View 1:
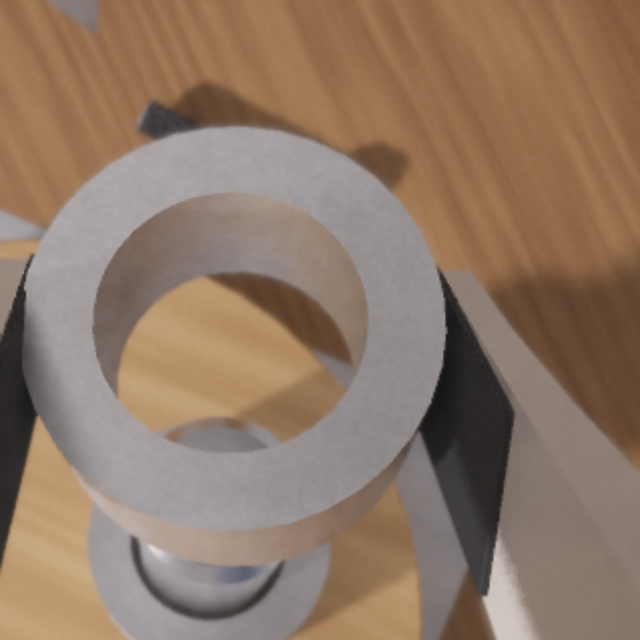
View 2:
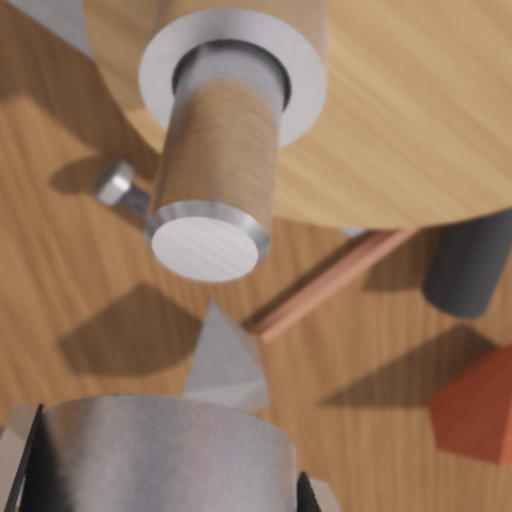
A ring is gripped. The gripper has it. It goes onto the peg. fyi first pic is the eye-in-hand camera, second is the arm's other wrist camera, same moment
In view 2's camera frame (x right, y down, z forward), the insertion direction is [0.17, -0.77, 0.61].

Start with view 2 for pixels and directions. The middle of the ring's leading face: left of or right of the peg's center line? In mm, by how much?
Left, 1.3 mm

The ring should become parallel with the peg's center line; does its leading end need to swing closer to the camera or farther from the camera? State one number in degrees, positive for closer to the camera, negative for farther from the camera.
-3

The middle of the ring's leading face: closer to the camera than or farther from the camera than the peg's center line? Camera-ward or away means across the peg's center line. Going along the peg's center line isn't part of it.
Farther

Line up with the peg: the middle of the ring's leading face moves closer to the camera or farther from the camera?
Closer

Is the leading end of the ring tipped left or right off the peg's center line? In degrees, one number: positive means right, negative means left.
-4

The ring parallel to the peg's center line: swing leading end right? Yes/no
Yes
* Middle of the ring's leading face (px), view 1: (235, 382)
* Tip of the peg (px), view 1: (220, 496)
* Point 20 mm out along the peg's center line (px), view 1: (228, 468)
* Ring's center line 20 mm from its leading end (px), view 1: (229, 323)
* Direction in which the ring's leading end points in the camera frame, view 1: [0.08, 0.31, 0.95]
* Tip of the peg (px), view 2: (204, 251)
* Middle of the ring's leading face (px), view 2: (164, 443)
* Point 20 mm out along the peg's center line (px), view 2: (188, 350)
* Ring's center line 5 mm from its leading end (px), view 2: (161, 475)
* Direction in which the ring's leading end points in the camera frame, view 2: [0.10, -0.81, 0.58]
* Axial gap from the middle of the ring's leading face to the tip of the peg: 32.8 mm
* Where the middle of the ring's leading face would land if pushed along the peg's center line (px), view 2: (193, 272)
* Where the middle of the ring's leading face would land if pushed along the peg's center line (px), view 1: (221, 443)

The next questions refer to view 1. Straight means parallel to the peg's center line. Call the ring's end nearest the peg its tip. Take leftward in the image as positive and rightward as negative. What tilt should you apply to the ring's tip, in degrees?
5°

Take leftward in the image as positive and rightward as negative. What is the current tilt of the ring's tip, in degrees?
-5°

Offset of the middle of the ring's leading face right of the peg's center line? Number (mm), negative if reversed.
0.3
